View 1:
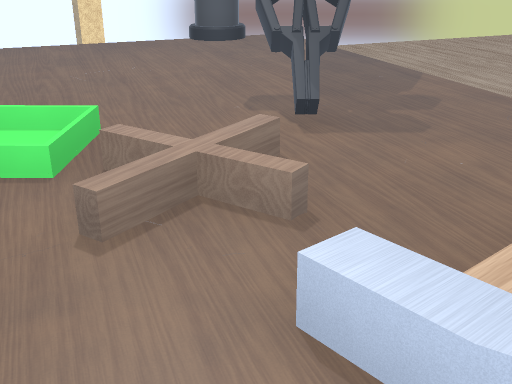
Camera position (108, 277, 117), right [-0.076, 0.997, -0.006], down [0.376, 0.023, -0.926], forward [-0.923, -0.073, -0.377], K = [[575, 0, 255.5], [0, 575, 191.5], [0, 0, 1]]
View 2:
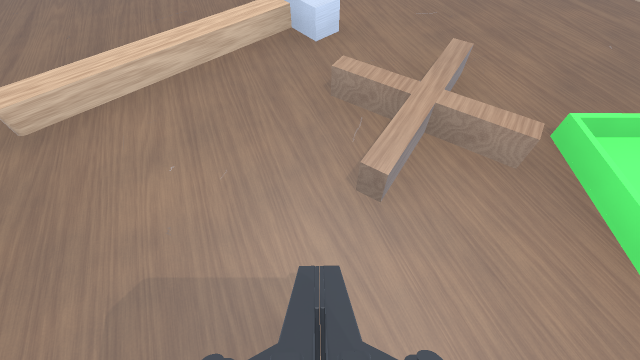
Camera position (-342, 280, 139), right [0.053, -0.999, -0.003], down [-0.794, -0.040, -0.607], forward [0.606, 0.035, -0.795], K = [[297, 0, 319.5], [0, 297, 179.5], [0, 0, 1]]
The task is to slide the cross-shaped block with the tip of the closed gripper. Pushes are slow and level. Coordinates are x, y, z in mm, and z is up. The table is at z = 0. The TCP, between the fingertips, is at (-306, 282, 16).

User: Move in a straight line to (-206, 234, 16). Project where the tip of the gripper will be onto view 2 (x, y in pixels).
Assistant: (408, 126)

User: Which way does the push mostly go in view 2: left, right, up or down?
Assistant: up

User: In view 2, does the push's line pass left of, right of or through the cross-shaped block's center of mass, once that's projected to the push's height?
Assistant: Through it

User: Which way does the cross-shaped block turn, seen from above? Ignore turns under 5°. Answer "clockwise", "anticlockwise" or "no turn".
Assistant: no turn
